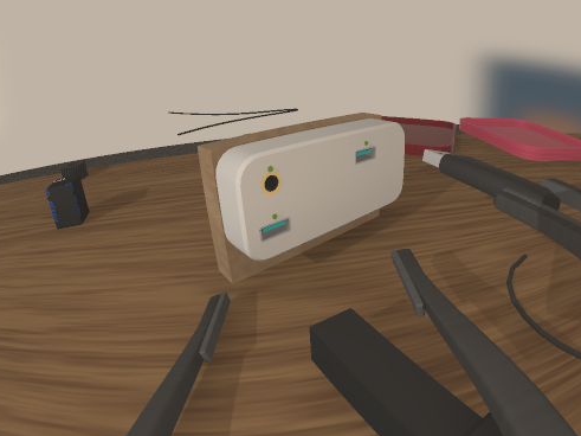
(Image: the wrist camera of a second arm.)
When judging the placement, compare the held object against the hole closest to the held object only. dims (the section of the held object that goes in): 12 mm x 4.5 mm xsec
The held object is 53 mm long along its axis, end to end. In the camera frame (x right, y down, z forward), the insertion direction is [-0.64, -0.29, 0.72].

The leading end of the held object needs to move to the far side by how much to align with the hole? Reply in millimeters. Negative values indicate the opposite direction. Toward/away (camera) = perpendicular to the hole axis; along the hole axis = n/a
-4

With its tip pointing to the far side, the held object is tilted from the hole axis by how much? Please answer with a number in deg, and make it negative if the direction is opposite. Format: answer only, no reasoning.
18.6

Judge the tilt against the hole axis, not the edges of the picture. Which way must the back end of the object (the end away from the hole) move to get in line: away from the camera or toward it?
Away from the camera

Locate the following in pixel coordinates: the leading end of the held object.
(434, 156)

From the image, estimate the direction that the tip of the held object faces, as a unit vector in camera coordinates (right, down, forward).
[-0.35, -0.36, 0.87]

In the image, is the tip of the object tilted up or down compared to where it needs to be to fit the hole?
up

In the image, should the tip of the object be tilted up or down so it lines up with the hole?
down

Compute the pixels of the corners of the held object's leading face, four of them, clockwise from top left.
(424, 148), (447, 152), (444, 163), (421, 160)

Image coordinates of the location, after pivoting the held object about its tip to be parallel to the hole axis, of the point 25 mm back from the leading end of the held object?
(494, 171)

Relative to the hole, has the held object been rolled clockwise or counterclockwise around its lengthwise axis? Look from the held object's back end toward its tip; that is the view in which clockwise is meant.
Clockwise

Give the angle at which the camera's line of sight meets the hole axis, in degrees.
50.7

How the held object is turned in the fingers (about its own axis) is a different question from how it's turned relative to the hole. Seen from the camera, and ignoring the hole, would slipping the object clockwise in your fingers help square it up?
No

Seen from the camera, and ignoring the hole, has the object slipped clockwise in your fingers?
Yes

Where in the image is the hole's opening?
(365, 154)

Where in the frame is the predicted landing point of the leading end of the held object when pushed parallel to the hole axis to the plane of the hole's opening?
(374, 142)

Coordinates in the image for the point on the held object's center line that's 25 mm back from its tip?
(482, 175)

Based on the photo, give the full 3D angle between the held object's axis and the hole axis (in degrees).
19.4
